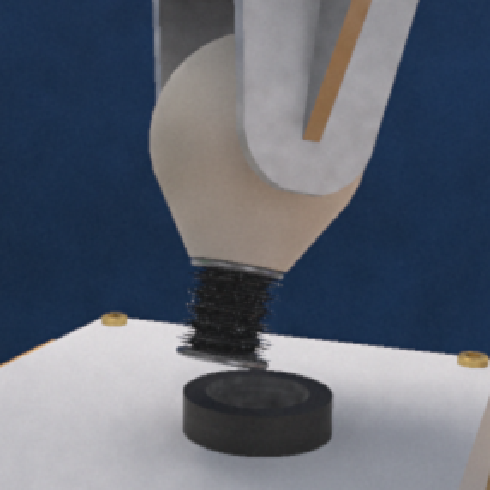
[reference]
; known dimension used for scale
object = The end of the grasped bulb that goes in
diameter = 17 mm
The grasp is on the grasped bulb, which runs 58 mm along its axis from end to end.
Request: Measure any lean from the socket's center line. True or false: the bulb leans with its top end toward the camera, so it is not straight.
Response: False
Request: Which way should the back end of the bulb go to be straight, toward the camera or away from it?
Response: Toward the camera, by 13.4°.
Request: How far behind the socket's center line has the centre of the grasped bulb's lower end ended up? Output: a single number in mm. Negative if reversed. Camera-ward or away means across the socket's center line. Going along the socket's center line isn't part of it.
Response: -5
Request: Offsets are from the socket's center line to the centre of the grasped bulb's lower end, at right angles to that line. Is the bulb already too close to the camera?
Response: Yes
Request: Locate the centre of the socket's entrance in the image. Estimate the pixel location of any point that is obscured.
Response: [257, 391]
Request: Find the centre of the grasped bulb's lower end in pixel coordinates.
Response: [221, 361]
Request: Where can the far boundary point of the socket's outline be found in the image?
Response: [256, 375]
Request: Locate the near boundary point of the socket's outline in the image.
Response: [258, 408]
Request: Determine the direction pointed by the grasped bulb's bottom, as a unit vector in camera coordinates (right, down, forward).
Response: [-0.17, 0.98, -0.09]
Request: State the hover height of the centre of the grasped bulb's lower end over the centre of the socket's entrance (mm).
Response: 7
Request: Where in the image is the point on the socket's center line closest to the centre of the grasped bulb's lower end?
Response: [258, 354]
